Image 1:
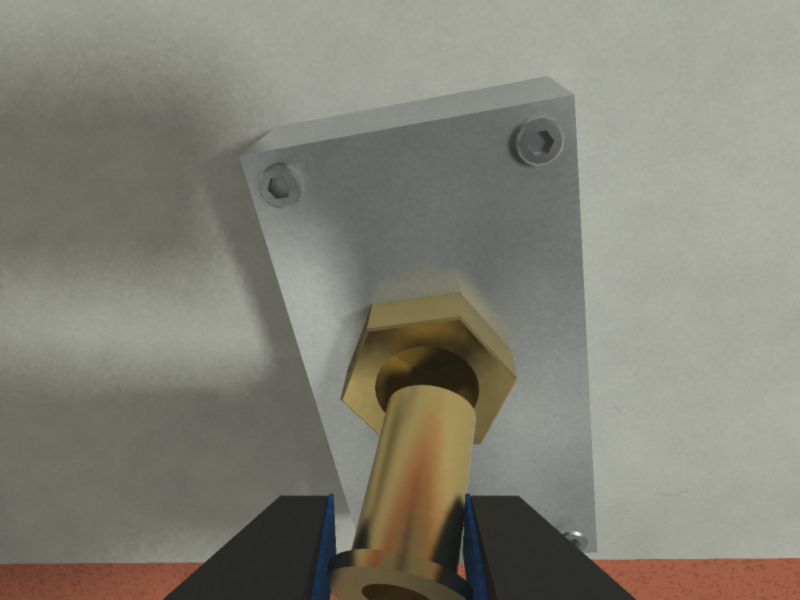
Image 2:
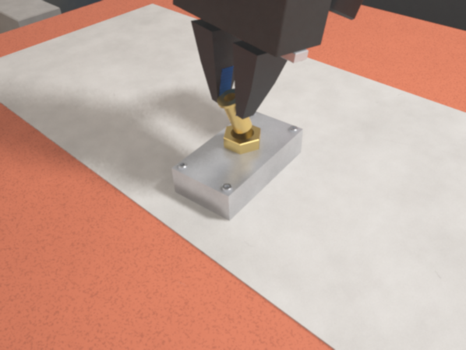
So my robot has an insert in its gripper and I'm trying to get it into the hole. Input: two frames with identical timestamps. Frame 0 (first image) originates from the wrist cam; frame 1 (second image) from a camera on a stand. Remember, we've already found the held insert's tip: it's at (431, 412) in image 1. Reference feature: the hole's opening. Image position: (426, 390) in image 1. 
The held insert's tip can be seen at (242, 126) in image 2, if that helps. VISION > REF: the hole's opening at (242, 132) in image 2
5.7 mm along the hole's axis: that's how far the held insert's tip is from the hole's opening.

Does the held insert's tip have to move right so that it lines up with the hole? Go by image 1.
no
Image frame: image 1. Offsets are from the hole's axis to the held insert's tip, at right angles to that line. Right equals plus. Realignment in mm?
-0.8 mm
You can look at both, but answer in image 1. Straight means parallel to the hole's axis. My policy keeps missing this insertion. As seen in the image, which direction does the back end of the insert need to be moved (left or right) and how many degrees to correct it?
Right, 8 degrees
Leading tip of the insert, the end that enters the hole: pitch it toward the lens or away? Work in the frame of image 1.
Away
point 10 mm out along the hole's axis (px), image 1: (425, 429)
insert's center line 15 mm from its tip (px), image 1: (415, 501)
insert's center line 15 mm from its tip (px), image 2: (236, 111)
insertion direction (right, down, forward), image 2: [0.02, 0.77, 0.64]
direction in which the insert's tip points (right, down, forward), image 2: [0.33, 0.65, 0.68]
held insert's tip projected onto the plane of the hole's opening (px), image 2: (242, 133)
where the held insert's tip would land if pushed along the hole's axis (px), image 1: (431, 391)
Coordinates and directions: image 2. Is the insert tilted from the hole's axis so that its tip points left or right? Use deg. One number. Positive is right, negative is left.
+18
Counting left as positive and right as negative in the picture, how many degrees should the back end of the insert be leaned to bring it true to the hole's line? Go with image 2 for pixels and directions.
-18°
